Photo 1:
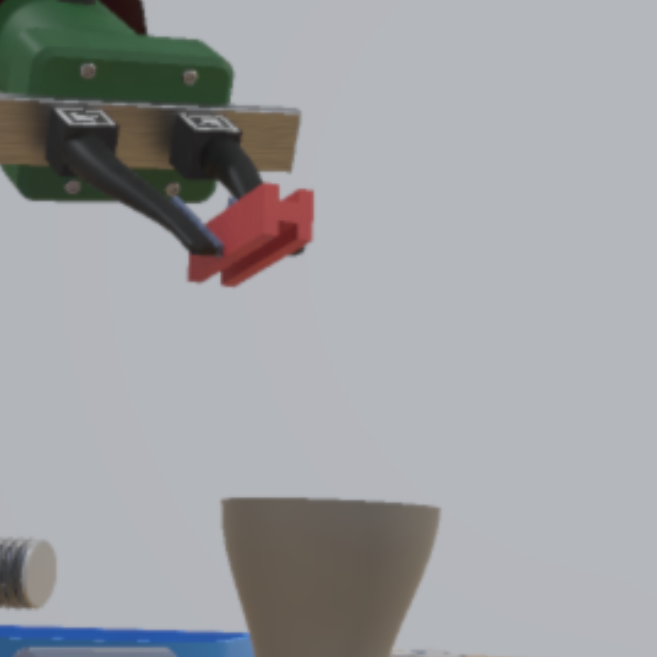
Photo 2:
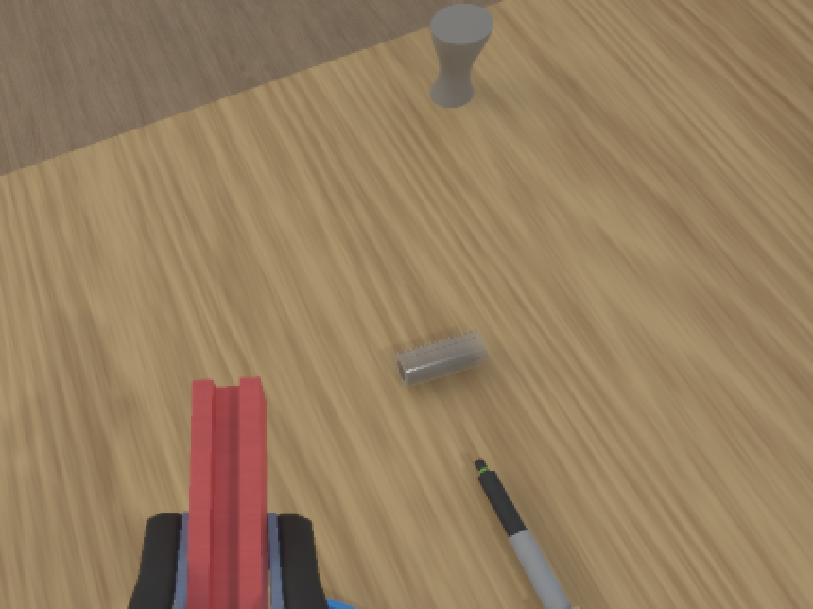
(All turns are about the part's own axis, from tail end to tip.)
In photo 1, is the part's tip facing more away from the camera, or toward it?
toward
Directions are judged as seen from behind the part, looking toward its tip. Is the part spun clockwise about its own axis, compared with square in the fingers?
no
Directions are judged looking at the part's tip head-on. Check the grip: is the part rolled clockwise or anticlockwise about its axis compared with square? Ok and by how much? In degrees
8 degrees clockwise
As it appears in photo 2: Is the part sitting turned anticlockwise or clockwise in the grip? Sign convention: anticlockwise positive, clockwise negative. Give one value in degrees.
8
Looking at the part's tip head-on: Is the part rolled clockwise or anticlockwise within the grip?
clockwise
